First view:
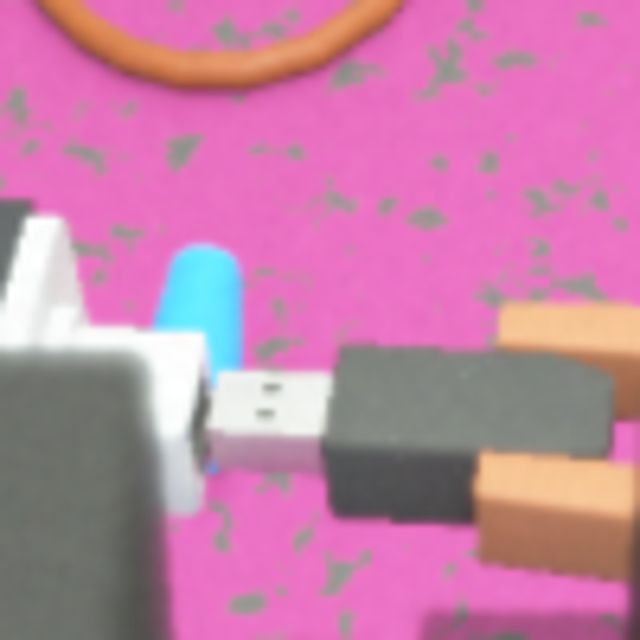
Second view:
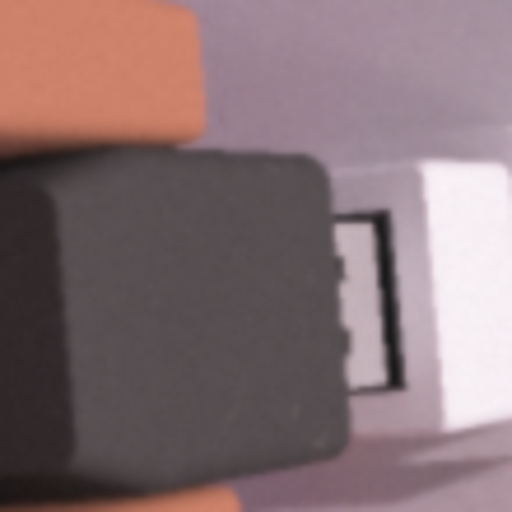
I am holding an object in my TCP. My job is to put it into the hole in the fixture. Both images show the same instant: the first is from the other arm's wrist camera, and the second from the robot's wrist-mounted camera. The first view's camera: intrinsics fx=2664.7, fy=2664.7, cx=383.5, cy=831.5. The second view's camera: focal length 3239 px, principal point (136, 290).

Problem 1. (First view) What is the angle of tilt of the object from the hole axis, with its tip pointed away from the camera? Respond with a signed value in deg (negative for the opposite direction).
0
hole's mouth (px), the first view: (201, 425)
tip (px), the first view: (215, 424)
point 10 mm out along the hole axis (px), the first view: (299, 430)
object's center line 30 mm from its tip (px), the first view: (513, 440)
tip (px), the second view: (312, 309)
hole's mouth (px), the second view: (320, 306)
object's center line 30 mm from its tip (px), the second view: (58, 327)
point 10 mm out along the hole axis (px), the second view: (247, 313)
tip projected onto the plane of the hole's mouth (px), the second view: (323, 308)
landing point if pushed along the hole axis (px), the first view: (201, 424)
